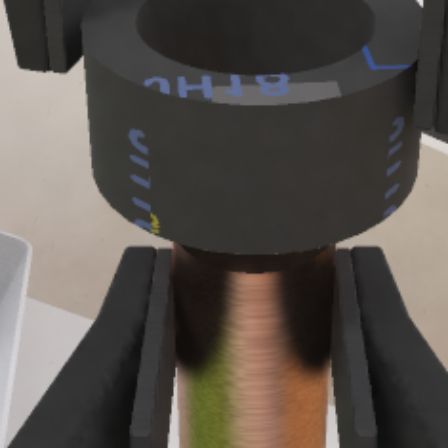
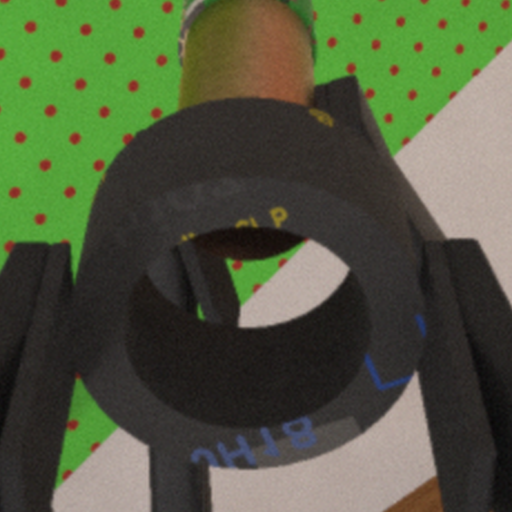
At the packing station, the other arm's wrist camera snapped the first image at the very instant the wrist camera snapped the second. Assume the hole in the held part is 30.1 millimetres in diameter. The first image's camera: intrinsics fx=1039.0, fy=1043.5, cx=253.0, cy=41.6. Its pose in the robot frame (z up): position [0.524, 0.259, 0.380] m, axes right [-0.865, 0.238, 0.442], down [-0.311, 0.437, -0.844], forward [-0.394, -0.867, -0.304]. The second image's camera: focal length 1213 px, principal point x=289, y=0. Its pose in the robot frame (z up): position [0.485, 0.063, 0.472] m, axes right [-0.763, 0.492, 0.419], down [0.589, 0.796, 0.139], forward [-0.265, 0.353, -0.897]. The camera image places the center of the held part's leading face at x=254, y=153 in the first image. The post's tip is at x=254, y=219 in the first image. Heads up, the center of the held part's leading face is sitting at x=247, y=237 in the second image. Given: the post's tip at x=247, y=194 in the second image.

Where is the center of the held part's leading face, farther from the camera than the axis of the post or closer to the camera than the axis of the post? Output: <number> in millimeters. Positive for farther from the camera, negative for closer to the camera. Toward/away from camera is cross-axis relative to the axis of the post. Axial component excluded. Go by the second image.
0
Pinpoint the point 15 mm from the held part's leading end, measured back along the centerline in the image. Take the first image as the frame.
x=255, y=54
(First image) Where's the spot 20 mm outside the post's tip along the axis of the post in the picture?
x=255, y=93
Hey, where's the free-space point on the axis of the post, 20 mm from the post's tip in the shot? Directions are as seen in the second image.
x=247, y=277
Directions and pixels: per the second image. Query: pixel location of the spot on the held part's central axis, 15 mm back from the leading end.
x=247, y=305
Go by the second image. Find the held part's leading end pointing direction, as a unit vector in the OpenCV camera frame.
[-0.03, -0.39, 0.92]
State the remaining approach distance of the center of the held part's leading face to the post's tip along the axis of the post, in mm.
11 mm
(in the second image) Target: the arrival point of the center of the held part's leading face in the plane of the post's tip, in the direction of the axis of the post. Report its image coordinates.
x=247, y=194
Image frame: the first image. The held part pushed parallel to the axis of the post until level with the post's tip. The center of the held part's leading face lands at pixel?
x=254, y=219
